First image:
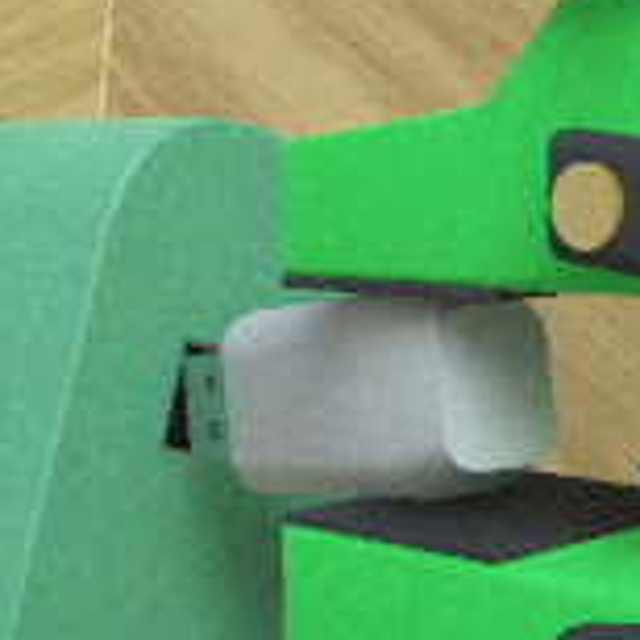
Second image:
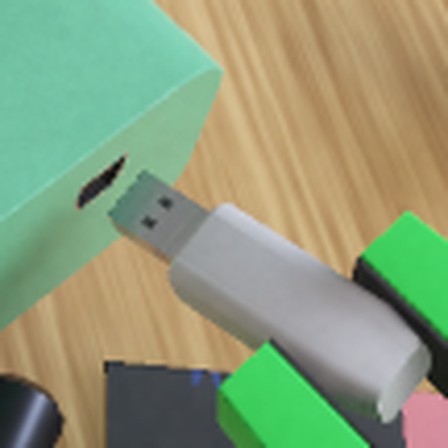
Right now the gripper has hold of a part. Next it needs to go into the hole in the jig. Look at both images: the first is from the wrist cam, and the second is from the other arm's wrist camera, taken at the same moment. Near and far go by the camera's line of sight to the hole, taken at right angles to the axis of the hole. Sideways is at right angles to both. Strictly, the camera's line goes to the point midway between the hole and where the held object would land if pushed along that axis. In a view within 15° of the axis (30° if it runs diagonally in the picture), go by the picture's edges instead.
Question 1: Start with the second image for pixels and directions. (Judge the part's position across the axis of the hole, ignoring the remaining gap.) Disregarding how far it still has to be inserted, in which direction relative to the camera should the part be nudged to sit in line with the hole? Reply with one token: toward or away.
away
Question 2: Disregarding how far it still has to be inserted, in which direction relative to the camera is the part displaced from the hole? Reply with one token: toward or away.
toward
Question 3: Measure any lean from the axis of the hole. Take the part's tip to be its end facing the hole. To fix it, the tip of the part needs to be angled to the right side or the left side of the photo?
It needs to be angled to the right side.
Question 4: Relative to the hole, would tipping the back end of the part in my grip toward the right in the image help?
No
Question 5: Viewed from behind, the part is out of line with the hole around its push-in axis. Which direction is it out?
Counterclockwise
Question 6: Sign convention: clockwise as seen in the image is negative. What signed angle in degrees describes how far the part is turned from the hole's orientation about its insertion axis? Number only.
17
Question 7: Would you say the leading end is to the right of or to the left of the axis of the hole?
right
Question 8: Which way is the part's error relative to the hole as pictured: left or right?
Right
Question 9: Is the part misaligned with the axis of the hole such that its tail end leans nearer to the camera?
yes
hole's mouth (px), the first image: (211, 402)
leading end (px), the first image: (230, 403)
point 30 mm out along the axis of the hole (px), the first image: (473, 439)
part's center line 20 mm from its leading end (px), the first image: (333, 396)
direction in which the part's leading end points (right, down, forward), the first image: [-0.51, 0.14, 0.85]
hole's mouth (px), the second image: (99, 183)
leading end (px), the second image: (131, 204)
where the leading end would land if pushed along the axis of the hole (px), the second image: (102, 174)
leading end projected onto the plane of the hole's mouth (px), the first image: (186, 397)
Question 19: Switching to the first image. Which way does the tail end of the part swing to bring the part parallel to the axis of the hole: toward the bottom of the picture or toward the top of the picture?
down
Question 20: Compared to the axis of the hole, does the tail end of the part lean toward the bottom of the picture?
no
